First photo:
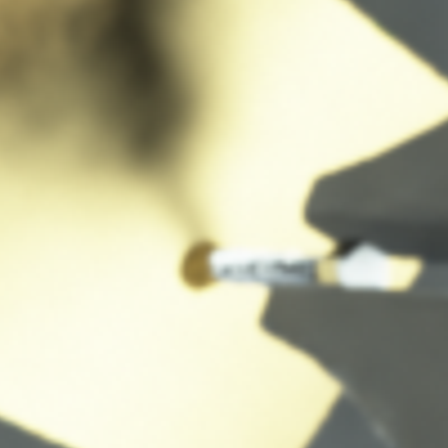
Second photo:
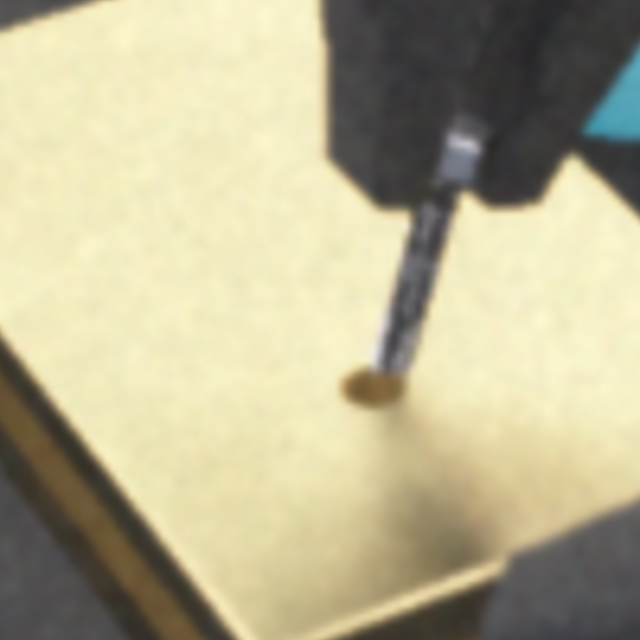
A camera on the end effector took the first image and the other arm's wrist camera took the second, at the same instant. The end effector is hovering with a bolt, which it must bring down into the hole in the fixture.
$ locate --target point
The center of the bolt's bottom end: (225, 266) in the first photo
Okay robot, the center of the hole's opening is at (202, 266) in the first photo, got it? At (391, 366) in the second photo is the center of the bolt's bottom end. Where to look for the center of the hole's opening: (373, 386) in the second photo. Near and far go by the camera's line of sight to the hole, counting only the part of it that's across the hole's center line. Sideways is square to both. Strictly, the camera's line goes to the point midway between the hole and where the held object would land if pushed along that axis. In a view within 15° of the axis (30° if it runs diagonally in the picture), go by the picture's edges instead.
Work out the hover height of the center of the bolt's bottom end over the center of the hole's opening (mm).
2
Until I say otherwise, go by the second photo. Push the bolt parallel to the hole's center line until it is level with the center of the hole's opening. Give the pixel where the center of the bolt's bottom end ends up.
(392, 387)
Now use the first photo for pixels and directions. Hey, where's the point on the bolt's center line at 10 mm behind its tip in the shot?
(302, 272)
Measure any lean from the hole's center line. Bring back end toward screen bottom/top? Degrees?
Toward screen bottom, 18.8°
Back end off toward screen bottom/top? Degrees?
Toward screen top, 18.8°
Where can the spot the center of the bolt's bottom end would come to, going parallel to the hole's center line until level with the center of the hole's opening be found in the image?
(215, 259)
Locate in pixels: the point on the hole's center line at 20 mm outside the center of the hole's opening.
(323, 360)
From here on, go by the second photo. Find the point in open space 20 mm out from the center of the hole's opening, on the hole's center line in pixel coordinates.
(357, 126)
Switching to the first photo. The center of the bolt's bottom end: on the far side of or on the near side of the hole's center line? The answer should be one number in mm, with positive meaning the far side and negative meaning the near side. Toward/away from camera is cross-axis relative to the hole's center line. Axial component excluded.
+1
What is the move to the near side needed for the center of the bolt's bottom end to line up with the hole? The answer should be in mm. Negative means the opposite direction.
+1
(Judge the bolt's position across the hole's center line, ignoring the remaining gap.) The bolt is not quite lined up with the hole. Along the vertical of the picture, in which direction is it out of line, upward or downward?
Upward
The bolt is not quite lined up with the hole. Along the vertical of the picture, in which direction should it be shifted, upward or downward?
Downward
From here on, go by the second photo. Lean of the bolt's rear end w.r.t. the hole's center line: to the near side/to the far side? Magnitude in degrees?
8.9° to the far side
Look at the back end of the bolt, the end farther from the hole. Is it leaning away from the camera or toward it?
Away
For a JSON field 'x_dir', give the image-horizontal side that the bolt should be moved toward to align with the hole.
left
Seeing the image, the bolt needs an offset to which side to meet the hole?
The left
